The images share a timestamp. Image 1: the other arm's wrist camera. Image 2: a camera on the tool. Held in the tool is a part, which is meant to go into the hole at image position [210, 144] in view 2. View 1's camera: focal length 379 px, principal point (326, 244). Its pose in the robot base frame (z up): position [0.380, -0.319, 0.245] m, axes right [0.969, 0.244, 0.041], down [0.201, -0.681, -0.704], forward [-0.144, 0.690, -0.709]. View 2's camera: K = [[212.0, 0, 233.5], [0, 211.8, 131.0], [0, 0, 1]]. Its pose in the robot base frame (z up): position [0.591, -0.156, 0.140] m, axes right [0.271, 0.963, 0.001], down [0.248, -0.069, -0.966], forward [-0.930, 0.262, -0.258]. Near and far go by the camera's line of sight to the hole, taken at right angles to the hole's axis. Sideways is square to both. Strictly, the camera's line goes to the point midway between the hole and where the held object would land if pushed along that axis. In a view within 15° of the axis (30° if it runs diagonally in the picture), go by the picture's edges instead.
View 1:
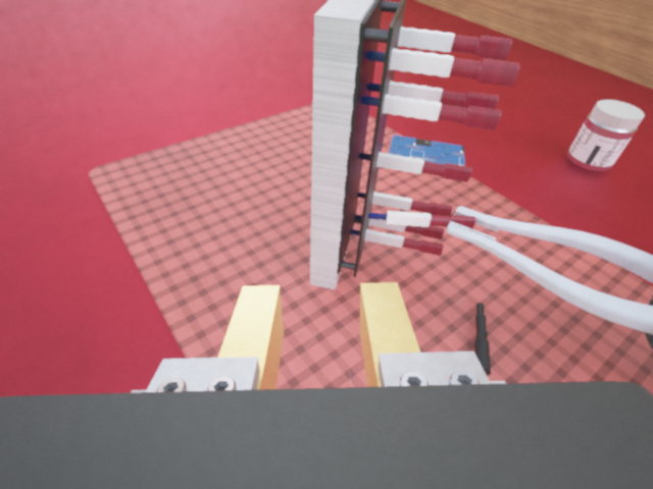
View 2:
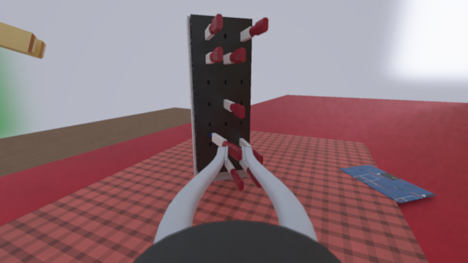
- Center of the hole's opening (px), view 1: (364, 228)
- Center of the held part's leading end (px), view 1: (368, 216)
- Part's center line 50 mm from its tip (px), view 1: (442, 221)
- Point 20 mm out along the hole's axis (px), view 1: (393, 234)
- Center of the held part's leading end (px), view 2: (209, 134)
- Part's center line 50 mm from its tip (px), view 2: (228, 147)
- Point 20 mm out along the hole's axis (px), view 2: (213, 150)
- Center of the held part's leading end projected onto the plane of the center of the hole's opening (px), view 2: (209, 134)
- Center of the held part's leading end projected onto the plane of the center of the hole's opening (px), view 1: (366, 215)
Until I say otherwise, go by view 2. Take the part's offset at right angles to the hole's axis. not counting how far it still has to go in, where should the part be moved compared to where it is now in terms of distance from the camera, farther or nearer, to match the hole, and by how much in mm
farther, 11.0 mm
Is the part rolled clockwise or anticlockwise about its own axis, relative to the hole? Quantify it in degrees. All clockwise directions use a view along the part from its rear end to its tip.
Hard to tell from this view: somewhere between 35 deg clockwise and 23 deg anticlockwise. A closer look or another angle would help.
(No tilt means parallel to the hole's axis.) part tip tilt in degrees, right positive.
-9
